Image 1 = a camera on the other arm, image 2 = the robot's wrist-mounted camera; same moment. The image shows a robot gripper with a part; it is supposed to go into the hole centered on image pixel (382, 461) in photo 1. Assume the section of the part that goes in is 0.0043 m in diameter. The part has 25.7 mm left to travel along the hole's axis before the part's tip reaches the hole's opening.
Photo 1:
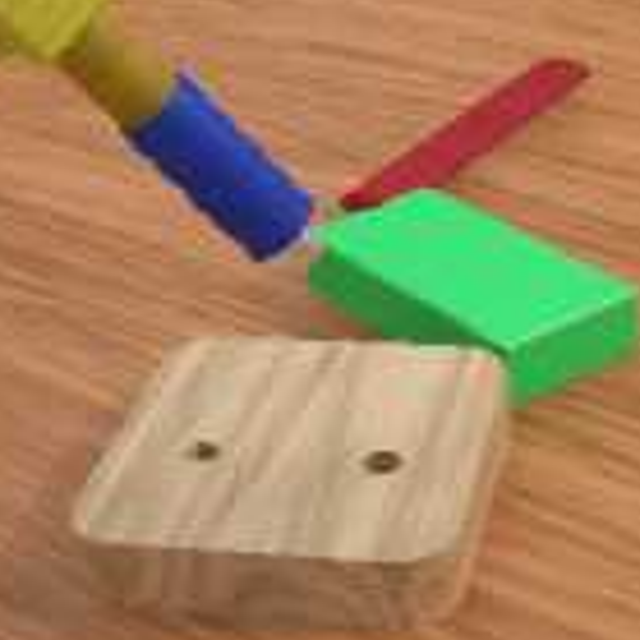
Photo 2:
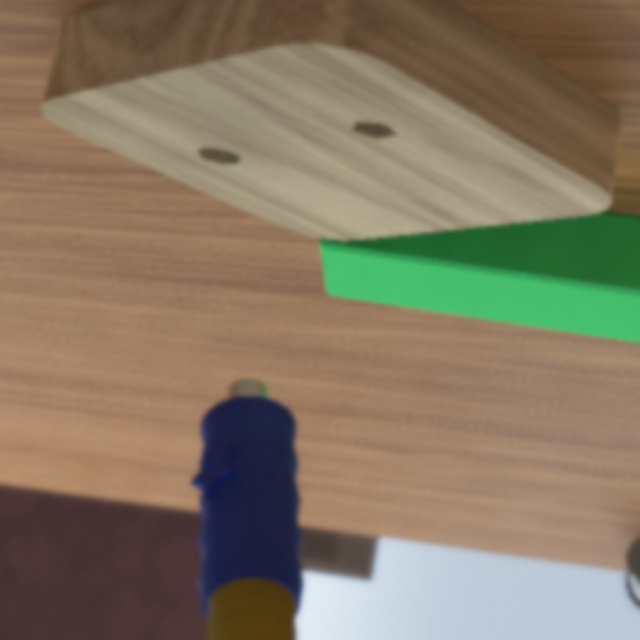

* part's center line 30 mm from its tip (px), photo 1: [132, 85]
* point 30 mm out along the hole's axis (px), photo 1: [361, 239]
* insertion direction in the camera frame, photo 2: [0.17, -0.95, 0.26]
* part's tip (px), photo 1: [310, 256]

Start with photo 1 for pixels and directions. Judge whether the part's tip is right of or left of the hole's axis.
left

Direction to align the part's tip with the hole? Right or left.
right
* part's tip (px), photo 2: [247, 391]
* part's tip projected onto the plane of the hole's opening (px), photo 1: [332, 441]

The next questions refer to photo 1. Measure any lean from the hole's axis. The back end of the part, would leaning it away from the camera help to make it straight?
Yes

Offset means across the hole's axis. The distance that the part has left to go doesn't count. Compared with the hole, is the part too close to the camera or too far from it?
Too far

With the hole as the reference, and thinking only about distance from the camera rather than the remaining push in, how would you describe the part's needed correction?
Closer to the camera
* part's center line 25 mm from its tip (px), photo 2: [251, 586]
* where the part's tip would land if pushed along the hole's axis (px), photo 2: [289, 161]
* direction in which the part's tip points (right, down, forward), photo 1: [0.59, 0.49, 0.64]
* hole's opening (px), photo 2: [218, 156]
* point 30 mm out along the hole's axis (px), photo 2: [166, 422]
